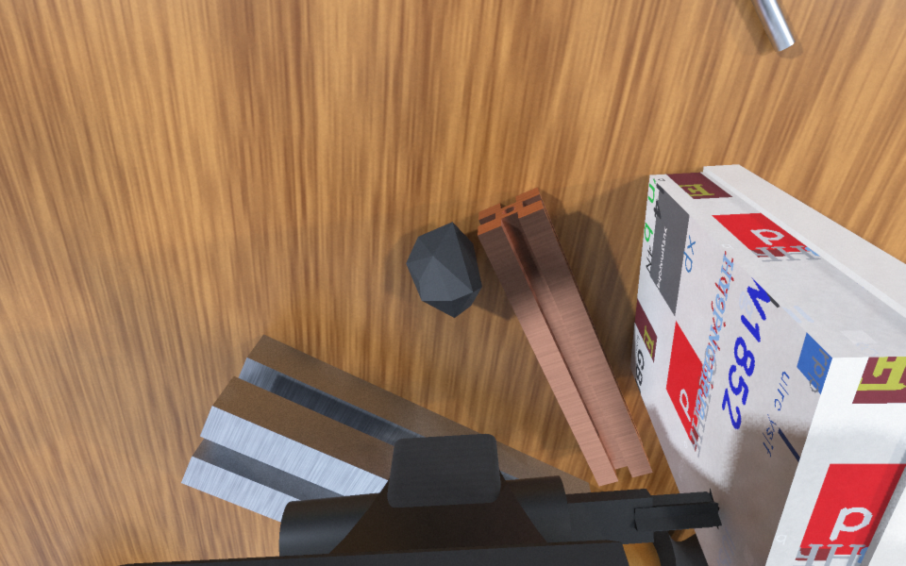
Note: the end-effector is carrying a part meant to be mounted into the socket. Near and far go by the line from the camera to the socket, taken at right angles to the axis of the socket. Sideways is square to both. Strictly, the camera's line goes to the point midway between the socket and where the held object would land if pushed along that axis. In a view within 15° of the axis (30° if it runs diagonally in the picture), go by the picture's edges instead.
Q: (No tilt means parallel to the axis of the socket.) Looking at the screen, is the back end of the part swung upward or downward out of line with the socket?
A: downward
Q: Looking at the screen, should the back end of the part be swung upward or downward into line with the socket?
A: upward
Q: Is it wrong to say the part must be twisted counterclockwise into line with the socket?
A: Yes
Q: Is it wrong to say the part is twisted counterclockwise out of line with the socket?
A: No
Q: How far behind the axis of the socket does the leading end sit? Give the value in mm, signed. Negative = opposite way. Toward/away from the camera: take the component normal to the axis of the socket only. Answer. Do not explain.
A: -3.6
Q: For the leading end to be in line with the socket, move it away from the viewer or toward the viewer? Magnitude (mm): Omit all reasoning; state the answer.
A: 3.6 mm away
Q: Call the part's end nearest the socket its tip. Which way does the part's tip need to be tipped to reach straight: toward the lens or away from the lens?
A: Toward the lens, by 4°.
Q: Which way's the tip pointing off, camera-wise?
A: Away from the camera.
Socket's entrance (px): (712, 508)
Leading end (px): (713, 510)
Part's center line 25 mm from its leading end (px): (561, 521)
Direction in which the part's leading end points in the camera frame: [1.00, -0.08, -0.01]
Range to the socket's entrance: 10.5 cm
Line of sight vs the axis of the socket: 71°
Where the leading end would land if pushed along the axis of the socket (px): (720, 510)
